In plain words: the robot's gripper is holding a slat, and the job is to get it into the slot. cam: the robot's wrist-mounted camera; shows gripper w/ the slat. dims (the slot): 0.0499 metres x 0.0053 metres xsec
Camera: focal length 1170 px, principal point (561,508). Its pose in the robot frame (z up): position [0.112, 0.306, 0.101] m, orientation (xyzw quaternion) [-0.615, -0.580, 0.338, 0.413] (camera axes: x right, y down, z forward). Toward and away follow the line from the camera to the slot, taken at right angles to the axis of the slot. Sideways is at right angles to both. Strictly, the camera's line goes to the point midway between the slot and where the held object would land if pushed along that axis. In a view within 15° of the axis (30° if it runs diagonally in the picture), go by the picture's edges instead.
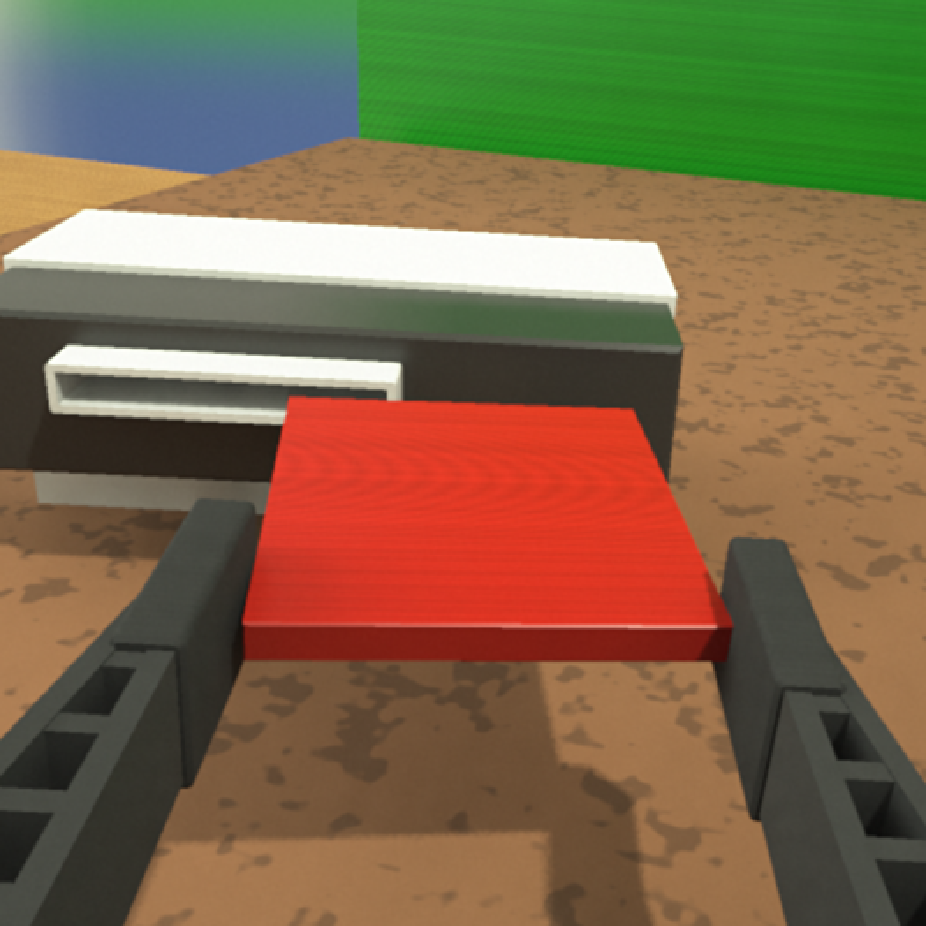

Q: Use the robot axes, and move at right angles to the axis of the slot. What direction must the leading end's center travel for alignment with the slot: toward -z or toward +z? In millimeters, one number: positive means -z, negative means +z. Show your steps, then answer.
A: Move to the right ≈ -33.2 mm, along [0.07, 0.92, -0.38]
Move further from the camera ≈ 16.9 mm, along [-0.03, -0.38, -0.93]
z: -33.2 × -0.38 + 16.9 × -0.93 = -3.1 mm
Answer: 3.1
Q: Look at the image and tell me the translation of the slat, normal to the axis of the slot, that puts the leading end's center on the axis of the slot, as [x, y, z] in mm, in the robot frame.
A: [-3.0, -37.0, -3.0]
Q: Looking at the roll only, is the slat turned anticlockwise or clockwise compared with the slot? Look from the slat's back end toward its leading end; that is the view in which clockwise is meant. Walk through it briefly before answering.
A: Across its leading end, its midline runs from (289,411) to (630,422)
Matched to the slot, that would run from (289,415) to (630,418)
So it's rolled about 2° clockwise
Answer: Clockwise
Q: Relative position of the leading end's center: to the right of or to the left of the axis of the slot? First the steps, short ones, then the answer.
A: Leading end at (463,417), slot at (222,397)
Gap along the axis ≈ 10.8 mm
Pushed straight in, it lands at (467,391)
Its miss has a component of 222.9 px to the right
Scale that way ≈ 6.71 px/mm
Offset = 222.9 / 6.71 = 33.2 mm
Answer: Right
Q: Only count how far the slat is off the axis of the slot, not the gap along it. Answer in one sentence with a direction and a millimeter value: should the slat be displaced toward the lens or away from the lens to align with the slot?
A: It should be displaced 16.9 mm away from the lens.
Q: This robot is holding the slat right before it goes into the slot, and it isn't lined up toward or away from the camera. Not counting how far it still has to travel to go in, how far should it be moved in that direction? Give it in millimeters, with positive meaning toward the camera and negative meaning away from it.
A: -16.9 mm
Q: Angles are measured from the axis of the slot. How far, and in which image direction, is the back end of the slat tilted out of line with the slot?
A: 6° to the right
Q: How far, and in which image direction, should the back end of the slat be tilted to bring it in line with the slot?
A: 6° to the left
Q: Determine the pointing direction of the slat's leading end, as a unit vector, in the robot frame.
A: [-1.00, -0.03, 0.03]
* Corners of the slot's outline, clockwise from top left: (53,372), (387,389), (387,421), (58,405)
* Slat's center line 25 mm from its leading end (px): (474,494)
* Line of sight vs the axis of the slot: 25°
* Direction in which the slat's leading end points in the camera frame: [-0.13, -0.46, 0.88]
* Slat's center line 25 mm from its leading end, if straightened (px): (452,489)
